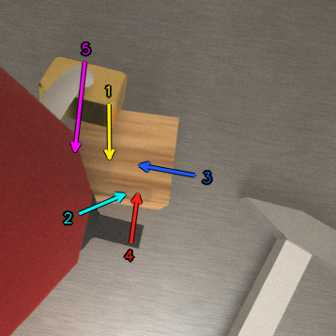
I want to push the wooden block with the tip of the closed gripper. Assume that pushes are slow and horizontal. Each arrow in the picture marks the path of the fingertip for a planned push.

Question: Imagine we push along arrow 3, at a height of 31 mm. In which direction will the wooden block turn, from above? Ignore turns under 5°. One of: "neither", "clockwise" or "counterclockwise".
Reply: neither

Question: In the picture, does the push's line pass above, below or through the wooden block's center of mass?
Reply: Through it

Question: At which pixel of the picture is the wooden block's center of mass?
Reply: (123, 162)

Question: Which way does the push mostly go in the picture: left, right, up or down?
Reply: left
